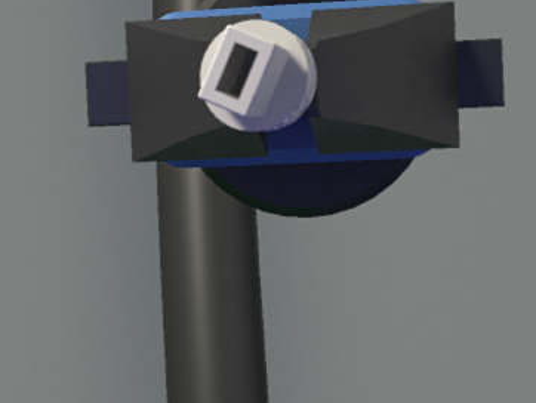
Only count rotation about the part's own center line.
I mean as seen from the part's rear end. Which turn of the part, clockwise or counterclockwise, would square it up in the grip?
Clockwise

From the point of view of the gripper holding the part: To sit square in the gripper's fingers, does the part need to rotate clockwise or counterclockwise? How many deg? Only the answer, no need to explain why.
Clockwise, 26 degrees

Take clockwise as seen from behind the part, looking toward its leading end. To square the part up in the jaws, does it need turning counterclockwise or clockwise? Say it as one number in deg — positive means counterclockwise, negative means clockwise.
-26

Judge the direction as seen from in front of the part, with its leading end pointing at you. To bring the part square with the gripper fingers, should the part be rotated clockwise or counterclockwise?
Counterclockwise
